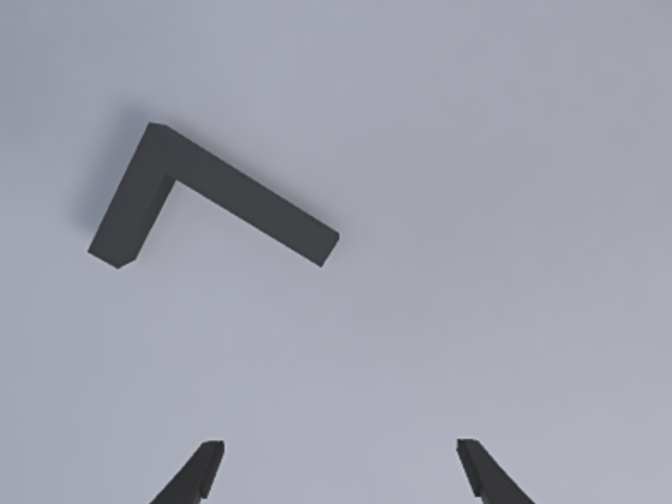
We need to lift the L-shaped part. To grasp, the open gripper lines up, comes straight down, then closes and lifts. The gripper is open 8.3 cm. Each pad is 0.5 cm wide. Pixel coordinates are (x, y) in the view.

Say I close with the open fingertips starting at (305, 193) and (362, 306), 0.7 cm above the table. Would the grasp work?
No.
